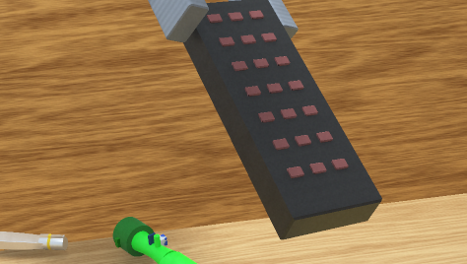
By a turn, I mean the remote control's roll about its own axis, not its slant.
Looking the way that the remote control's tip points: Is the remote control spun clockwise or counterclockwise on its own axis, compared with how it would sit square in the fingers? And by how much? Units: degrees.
clockwise, 19.1°
